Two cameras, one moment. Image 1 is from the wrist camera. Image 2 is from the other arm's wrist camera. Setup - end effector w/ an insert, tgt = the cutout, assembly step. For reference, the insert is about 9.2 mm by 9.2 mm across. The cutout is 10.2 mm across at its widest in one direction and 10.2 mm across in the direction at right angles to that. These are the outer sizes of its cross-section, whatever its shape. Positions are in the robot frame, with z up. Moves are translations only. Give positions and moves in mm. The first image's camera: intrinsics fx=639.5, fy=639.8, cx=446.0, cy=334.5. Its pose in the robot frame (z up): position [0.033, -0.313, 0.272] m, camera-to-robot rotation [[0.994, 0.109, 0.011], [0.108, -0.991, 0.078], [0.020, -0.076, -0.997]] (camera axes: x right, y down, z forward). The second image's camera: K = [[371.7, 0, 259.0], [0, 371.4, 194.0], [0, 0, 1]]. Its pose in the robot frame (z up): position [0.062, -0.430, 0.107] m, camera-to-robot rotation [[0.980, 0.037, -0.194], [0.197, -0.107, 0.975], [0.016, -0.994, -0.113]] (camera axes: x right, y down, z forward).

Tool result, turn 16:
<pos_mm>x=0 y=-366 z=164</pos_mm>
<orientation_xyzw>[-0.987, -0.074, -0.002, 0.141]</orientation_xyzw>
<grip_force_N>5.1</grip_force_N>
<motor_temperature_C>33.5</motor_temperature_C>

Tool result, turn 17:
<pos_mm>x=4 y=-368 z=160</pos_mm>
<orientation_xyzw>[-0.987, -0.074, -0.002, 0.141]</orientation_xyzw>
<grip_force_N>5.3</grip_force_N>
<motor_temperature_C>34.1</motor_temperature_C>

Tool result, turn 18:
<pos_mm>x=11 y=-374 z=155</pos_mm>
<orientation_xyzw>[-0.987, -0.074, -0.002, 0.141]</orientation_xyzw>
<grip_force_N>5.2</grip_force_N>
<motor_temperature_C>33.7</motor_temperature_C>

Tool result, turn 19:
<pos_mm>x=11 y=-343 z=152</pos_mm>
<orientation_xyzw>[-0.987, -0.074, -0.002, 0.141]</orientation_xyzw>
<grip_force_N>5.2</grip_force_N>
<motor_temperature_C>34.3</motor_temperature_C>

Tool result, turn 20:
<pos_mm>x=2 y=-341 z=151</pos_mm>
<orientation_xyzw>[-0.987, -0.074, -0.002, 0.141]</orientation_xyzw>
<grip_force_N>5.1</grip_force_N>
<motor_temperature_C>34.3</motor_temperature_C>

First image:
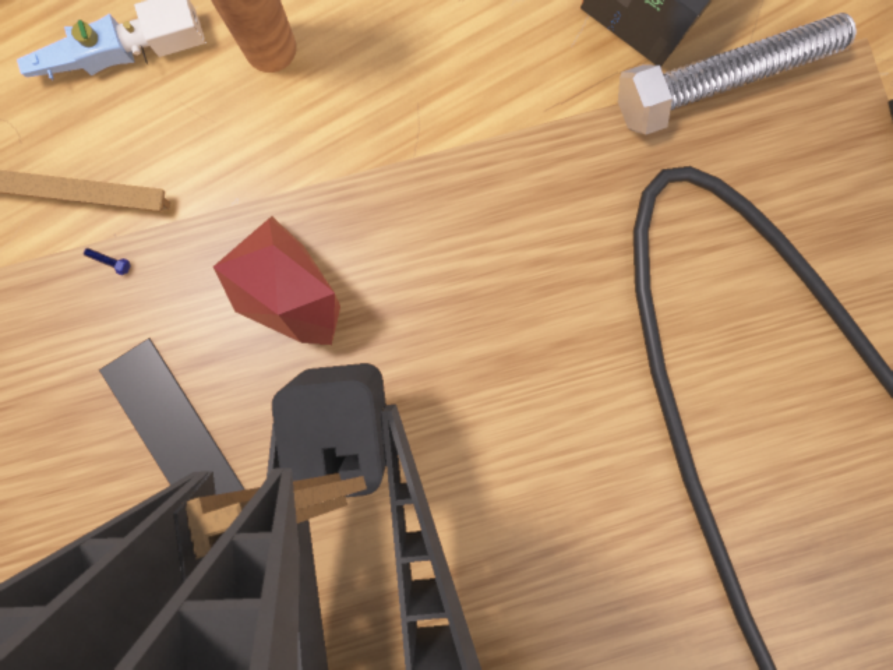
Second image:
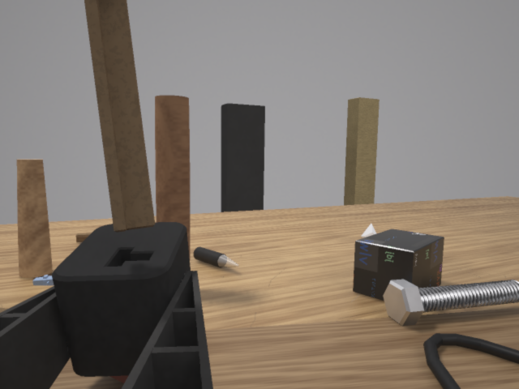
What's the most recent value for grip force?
5.1 N

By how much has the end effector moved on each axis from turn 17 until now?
x=-2 y=27 z=-9

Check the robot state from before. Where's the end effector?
x=2 y=-341 z=151
